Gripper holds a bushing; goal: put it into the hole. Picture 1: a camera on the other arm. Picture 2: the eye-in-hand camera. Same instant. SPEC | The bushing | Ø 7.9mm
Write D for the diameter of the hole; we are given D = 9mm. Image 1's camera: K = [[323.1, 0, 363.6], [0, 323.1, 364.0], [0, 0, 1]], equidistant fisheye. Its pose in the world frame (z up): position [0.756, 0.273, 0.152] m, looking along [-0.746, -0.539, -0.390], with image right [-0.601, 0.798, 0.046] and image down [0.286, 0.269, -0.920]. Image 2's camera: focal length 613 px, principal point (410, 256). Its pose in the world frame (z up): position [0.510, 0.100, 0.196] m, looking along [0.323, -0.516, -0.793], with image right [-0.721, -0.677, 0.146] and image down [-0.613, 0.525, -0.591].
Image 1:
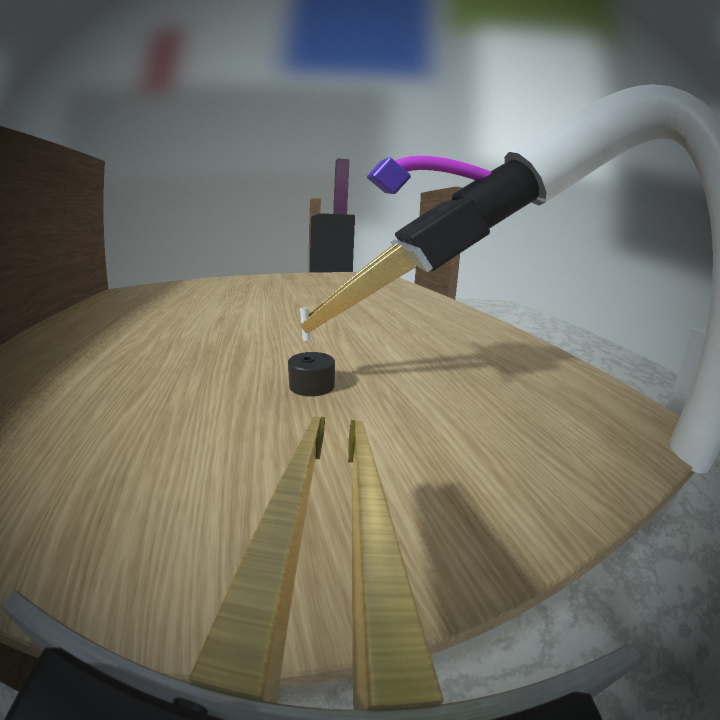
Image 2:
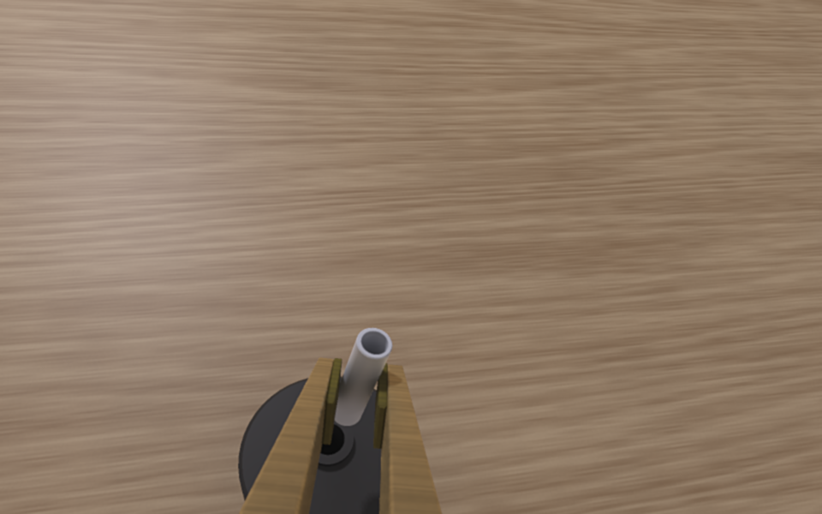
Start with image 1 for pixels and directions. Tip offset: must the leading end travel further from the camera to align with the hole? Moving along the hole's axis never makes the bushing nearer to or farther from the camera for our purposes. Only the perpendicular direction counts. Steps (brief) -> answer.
Image 1: leading end at (306, 339), hole at (307, 358)
Image 2: leading end at (346, 411), hole at (328, 438)
Let g be the gap along the axis, d the offset away from image 1's camera, and s the offset to the right in image 1
s ≈ -0.4 mm
In image 1 it looks 18.4 mm out along the axis: 0.93 g + 0.38 d = 18.4
In image 2 it looks 3.7 mm across the axis (right is positive): 1.0 d + 0.09 s = 3.7
Solving: g = 18.3 mm, d = 3.7 mm
Answer: No

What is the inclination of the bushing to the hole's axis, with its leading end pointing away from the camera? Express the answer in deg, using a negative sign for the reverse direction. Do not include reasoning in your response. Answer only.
-8
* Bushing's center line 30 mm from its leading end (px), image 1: (304, 309)
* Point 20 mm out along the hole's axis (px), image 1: (307, 339)
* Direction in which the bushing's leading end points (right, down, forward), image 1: [0.06, 0.96, 0.28]
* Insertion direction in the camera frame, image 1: [-0.05, 0.92, 0.39]
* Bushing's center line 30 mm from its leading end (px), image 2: (373, 346)
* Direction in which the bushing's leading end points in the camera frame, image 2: [-0.27, 0.64, 0.72]
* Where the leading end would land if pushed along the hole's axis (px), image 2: (342, 437)
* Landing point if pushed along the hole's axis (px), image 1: (307, 357)

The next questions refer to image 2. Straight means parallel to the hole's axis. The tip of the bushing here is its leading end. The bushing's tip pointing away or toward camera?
toward

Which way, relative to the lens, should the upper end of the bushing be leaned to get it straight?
Toward the lens
